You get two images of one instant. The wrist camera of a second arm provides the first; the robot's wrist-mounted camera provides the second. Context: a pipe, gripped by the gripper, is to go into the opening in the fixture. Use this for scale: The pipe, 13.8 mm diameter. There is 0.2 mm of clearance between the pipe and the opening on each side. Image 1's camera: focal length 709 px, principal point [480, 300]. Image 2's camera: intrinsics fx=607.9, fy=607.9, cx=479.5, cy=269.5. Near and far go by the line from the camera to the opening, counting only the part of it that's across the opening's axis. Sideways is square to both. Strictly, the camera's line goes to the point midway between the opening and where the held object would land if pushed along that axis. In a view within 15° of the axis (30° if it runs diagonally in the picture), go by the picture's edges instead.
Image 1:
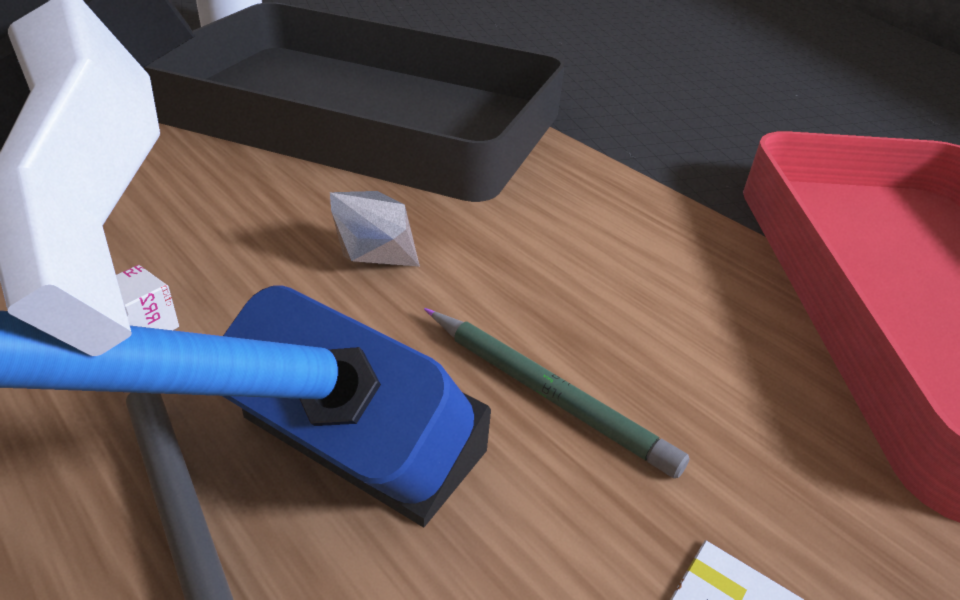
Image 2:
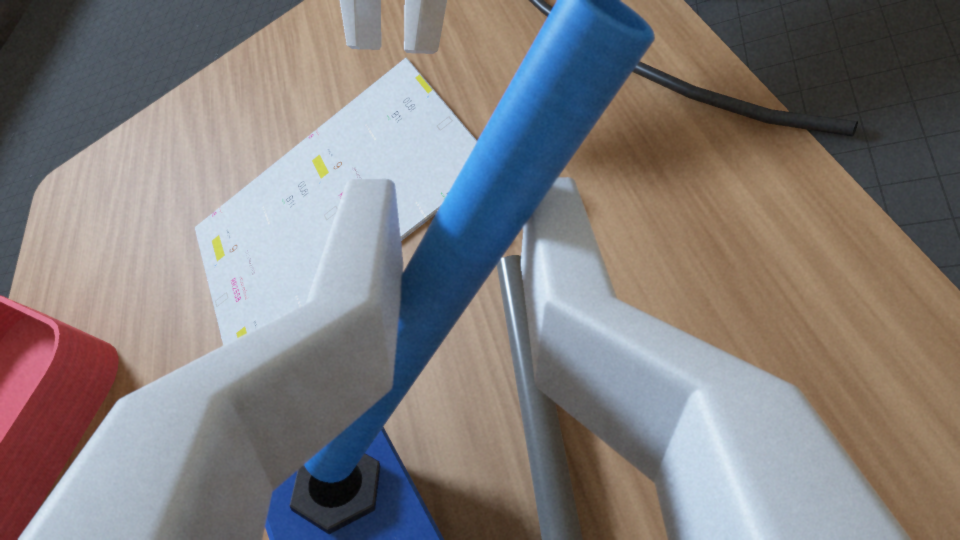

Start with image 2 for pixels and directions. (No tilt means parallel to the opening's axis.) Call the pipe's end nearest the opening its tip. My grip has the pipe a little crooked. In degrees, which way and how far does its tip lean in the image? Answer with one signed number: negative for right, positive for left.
24°
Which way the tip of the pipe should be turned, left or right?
It should be turned to the right.
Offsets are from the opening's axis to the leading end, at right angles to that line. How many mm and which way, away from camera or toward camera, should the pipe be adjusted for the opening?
1 mm toward the camera.
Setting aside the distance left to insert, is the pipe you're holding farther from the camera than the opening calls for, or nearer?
Farther
